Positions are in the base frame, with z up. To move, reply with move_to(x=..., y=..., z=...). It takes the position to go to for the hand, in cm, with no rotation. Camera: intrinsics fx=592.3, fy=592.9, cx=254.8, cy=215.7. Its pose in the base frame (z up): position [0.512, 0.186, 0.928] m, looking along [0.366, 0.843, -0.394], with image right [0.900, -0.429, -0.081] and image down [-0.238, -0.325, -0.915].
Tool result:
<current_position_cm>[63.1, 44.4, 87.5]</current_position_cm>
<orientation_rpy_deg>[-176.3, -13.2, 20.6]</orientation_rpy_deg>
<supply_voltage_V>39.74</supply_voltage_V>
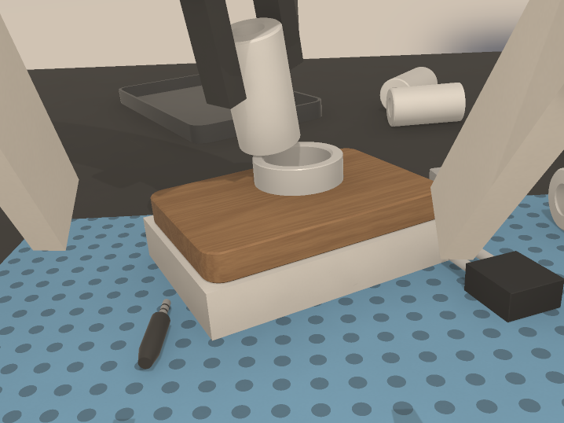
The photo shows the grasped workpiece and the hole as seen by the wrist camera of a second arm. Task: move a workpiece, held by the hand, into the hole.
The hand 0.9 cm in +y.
move_to(x=63.1, y=45.3, z=87.5)
